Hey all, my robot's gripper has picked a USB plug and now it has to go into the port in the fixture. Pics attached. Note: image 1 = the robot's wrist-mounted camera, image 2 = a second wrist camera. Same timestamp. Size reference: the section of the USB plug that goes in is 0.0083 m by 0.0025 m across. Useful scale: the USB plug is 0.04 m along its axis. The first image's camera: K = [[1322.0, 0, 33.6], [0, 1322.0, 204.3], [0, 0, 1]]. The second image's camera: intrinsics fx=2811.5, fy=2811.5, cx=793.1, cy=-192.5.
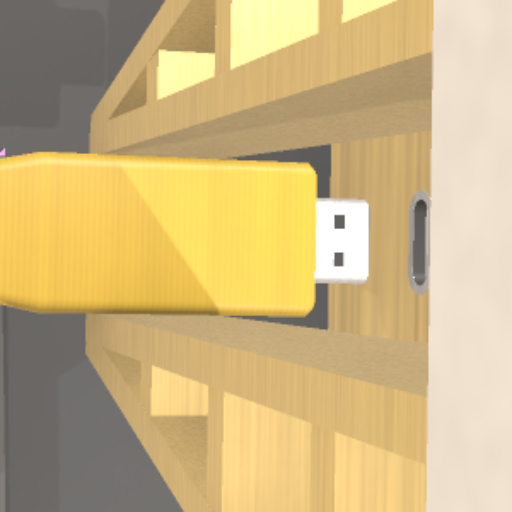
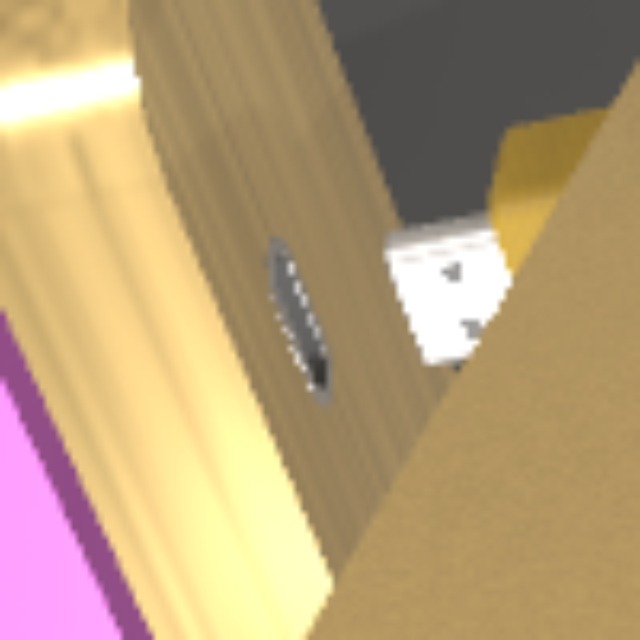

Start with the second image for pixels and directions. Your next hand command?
It's lined up and straight, so slide it straight in.
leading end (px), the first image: (364, 241)
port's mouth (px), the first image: (420, 242)
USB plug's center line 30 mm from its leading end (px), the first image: (69, 233)
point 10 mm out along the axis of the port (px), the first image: (327, 239)
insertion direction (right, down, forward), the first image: [0.97, 0.03, 0.22]
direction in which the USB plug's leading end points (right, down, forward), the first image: [0.97, 0.03, 0.22]
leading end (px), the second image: (407, 300)
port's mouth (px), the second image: (300, 322)
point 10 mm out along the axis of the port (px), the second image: (477, 286)
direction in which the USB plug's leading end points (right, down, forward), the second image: [-0.97, 0.21, 0.13]
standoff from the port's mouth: 6.1 mm
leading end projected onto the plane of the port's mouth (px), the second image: (299, 322)
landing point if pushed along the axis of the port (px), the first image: (421, 243)
